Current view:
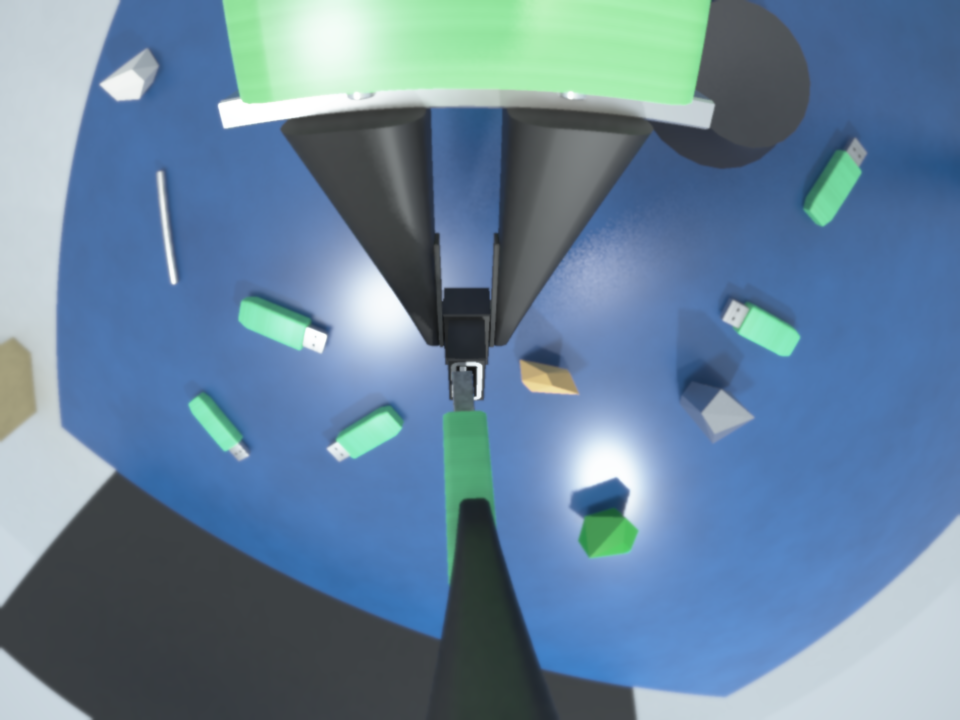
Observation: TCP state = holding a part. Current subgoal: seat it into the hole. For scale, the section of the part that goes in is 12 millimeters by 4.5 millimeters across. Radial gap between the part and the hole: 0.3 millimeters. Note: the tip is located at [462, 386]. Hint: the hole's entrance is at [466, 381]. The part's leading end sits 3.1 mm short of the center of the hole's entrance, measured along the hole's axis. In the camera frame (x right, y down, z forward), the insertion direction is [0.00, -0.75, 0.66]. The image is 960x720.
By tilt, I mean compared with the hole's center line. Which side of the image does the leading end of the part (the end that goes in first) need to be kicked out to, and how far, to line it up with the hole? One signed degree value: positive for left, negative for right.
-3°

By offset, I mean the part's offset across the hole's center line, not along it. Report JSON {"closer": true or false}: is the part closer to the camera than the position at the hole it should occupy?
{"closer": true}

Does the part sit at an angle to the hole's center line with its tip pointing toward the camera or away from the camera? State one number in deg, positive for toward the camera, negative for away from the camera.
1
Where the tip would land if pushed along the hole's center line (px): [462, 375]
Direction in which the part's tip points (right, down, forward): [-0.05, -0.76, 0.64]
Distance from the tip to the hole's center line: 0.003 m
